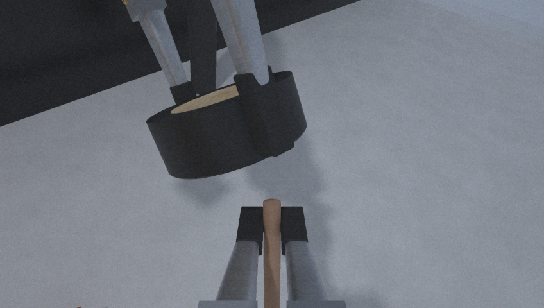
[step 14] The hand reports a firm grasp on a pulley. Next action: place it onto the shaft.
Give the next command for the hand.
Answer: Swing the pulley's back end 17° right and 3° to the far side, pivoting on its leading end. Move the pulley 13.1 mm right and 3.3 mm to the far side. Then slide it straight on.
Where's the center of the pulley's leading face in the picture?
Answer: (238, 145)
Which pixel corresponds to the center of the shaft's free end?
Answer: (271, 202)
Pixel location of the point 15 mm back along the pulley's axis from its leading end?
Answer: (224, 108)
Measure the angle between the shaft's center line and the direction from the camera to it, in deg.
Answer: 67°
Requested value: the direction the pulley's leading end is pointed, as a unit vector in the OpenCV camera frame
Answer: [0.30, 0.90, 0.31]
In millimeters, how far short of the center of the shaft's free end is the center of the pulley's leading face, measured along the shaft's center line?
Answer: 25.0 mm
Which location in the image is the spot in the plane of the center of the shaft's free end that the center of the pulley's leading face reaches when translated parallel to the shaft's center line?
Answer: (239, 206)
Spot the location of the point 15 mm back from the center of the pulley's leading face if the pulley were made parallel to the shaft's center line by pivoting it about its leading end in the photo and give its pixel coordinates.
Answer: (237, 106)
